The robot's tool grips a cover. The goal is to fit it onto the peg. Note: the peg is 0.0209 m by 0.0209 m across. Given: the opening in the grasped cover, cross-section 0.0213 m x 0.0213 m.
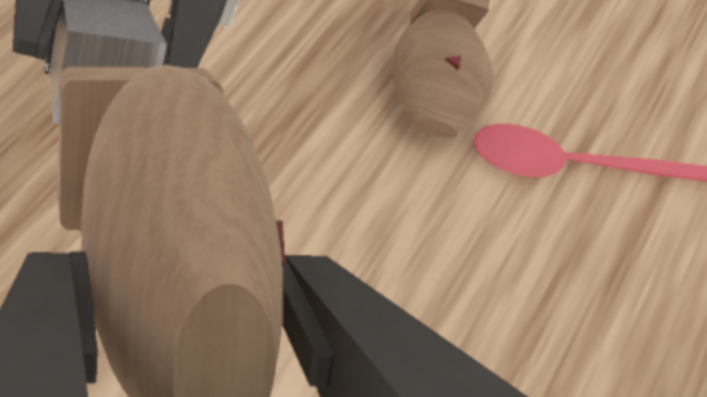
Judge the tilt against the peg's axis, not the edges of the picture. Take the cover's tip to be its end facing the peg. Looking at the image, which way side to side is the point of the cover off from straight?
Left
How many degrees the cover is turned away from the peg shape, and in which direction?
7° counterclockwise
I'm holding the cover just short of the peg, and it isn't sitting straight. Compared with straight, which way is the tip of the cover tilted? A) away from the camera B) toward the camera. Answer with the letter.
A
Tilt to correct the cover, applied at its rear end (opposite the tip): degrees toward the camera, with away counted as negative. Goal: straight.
-5°
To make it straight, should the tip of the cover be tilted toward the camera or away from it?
The tip should be tilted 5° toward the camera.
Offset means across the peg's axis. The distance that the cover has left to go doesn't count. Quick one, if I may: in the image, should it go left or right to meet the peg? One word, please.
left
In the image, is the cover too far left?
No
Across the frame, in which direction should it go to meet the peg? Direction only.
left
